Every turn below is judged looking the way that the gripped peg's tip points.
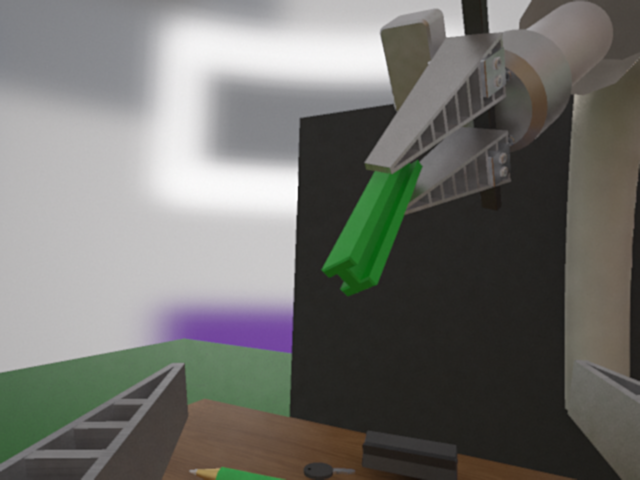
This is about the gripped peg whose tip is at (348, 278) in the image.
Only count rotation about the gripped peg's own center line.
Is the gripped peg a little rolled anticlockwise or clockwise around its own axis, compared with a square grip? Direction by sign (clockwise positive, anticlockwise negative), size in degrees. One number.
28
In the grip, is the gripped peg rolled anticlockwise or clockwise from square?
clockwise
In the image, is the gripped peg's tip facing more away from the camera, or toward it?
toward
